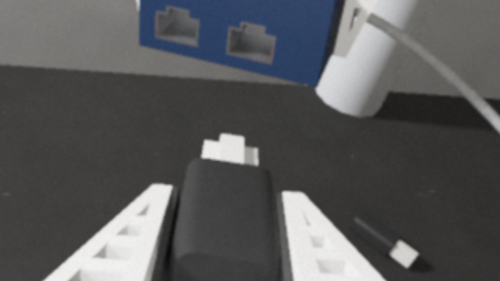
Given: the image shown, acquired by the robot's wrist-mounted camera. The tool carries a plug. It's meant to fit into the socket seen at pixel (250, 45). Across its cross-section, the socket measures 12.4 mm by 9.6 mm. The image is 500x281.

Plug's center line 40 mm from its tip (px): [223, 266]
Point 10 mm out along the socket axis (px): [239, 60]
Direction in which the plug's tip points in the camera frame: [0.10, -0.40, 0.91]
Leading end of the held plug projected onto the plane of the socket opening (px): [278, 72]

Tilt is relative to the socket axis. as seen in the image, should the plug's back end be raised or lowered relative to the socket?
it should be lowered.

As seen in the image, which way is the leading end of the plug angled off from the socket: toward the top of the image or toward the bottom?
bottom
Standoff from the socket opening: 44.5 mm

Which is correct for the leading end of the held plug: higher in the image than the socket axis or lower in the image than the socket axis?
Lower
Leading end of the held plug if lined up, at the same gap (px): [192, 123]
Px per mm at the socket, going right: 3.5
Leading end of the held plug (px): [228, 157]
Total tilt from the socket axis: 19 degrees
